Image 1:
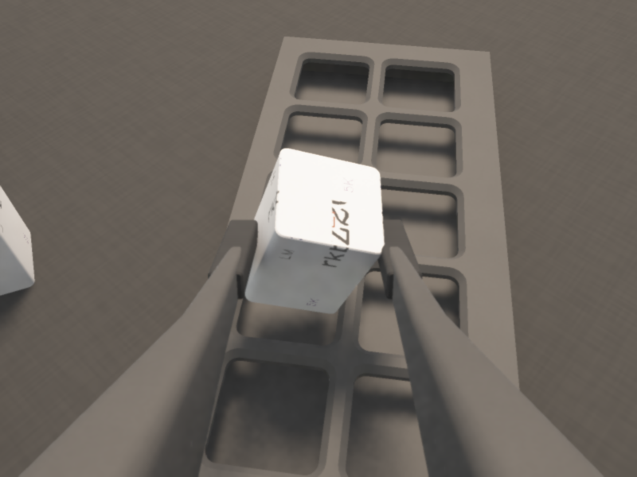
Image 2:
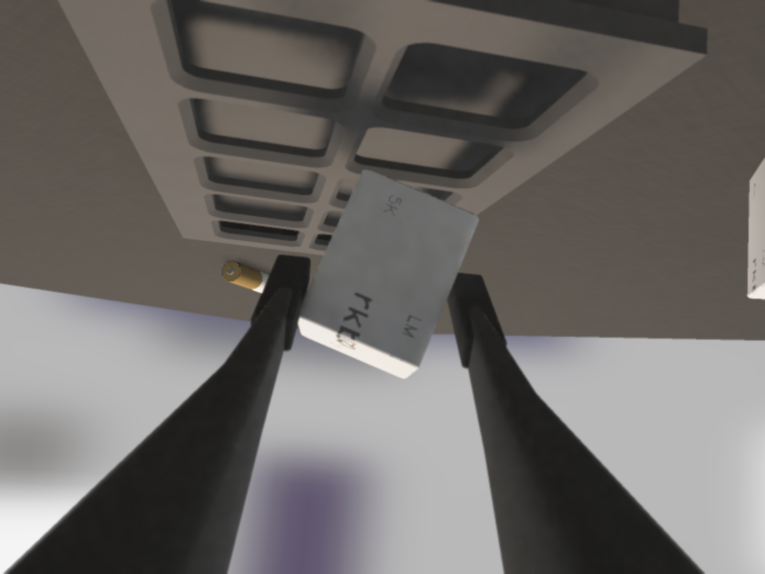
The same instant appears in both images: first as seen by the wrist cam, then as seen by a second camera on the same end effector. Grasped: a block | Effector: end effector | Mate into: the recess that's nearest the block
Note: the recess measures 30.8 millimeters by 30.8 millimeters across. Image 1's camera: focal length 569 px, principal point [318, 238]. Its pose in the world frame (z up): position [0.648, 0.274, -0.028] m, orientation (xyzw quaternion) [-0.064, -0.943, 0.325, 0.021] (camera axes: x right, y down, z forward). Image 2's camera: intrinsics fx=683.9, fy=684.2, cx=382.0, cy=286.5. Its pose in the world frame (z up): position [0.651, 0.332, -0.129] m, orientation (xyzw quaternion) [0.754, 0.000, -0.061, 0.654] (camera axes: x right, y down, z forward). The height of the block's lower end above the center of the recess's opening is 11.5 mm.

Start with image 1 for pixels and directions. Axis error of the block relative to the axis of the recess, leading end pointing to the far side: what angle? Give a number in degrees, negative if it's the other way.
6
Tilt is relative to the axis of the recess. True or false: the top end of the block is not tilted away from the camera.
True
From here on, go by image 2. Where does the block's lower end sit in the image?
[414, 211]
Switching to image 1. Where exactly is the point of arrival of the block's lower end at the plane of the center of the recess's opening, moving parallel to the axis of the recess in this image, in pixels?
[294, 287]
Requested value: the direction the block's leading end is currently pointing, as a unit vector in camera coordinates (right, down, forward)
[-0.30, 0.52, 0.80]
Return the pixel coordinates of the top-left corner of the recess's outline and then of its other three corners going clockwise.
[253, 251], [344, 260], [333, 343], [232, 331]
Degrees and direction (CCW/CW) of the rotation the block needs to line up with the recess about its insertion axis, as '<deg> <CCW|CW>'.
8 CW
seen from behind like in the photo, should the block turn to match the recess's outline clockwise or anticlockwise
clockwise
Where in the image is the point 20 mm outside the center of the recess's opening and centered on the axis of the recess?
[288, 257]
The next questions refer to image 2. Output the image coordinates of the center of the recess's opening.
[424, 161]
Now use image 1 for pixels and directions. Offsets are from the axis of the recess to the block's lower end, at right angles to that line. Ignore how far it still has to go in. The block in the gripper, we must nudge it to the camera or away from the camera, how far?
To the camera, 2.5 mm.
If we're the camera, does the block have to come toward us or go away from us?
toward us
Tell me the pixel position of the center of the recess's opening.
[291, 294]
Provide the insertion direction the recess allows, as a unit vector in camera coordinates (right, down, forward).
[0.00, 0.62, 0.79]
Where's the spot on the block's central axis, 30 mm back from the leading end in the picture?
[324, 212]
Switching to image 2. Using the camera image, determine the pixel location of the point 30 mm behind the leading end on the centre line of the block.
[365, 326]
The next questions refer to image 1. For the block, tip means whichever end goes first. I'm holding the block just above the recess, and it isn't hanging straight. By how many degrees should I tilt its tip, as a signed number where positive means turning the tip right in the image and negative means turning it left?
17°
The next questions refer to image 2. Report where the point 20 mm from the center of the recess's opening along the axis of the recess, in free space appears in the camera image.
[417, 244]
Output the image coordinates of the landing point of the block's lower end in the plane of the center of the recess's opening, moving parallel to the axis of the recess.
[418, 164]
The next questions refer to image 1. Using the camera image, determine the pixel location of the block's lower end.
[293, 267]
